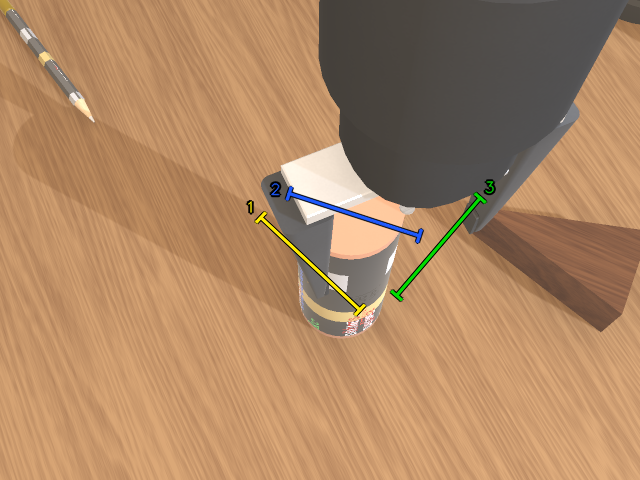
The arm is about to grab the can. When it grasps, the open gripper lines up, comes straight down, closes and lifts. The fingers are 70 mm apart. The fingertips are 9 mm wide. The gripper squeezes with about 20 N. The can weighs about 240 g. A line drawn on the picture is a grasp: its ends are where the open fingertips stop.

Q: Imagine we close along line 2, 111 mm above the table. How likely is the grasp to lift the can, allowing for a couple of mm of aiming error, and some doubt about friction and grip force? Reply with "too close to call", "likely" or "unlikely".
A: likely
